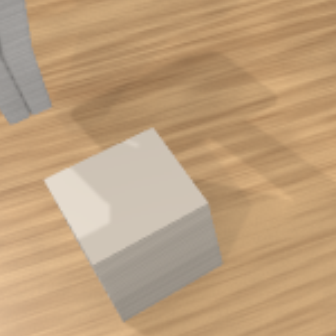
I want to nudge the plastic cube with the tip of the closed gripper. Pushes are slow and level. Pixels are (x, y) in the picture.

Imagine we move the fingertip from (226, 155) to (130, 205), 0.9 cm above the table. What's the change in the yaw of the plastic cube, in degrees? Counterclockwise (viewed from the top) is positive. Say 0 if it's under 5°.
34
